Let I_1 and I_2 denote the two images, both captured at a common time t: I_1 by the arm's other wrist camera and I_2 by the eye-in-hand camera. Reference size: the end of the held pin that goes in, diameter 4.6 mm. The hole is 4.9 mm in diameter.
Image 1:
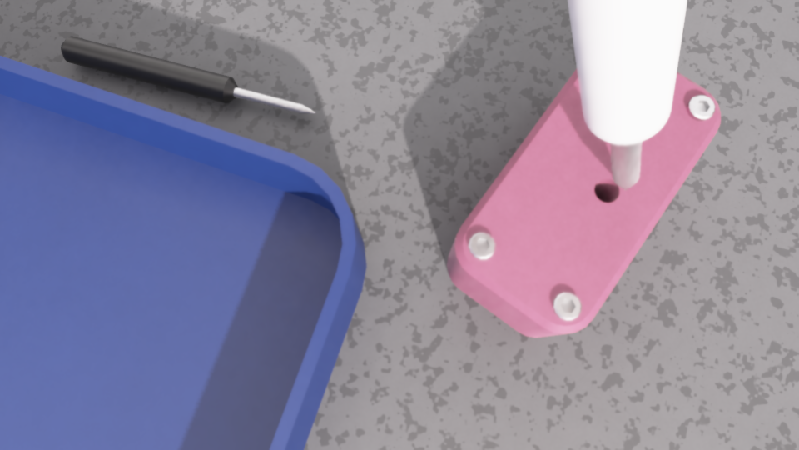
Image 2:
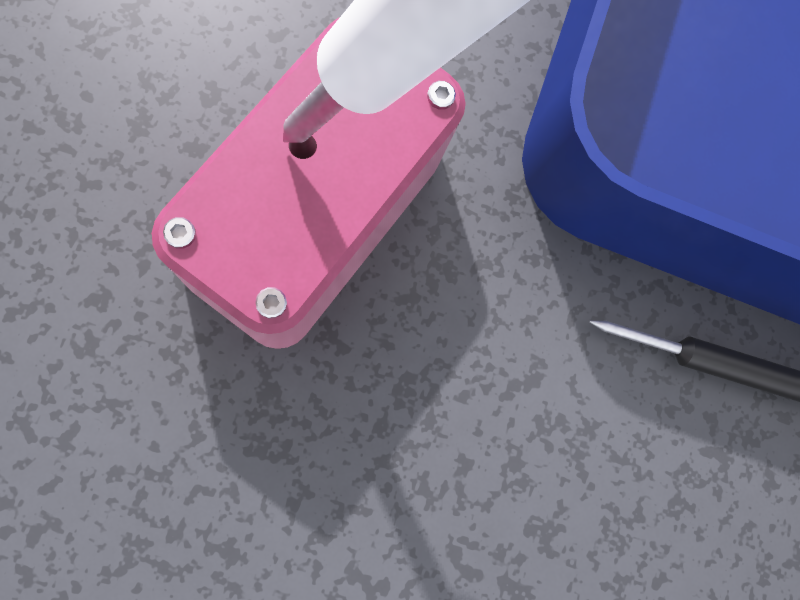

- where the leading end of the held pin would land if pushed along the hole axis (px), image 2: (285, 144)
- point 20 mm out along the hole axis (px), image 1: (648, 156)
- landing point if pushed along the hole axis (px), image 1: (622, 190)
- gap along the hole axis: 1.6 mm

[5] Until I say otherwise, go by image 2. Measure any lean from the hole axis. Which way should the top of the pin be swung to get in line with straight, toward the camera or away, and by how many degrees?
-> Away from the camera, 8°

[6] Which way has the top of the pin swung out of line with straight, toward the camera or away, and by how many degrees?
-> Toward the camera, 8°
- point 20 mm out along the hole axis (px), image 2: (300, 89)
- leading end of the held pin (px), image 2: (284, 140)
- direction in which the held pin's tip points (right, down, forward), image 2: [-0.45, 0.06, 0.89]

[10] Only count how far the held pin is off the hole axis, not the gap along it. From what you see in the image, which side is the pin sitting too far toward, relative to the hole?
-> The left

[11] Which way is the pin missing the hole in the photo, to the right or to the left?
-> It's missing it to the left.

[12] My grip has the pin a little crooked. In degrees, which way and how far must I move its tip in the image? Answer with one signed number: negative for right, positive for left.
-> -19°

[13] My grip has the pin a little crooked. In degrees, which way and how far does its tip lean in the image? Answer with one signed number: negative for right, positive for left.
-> 19°
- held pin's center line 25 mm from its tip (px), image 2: (338, 89)
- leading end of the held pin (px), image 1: (625, 188)

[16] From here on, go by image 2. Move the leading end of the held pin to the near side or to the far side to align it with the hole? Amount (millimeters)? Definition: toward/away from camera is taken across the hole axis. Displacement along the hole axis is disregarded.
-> 0.4 mm to the near side
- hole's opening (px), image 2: (302, 145)
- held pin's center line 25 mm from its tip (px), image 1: (625, 130)
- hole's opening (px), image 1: (607, 190)

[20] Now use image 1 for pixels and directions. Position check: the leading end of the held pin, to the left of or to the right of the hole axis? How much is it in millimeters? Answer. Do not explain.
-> 3.0 mm right

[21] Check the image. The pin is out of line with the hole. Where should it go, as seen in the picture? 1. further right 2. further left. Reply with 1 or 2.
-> 2
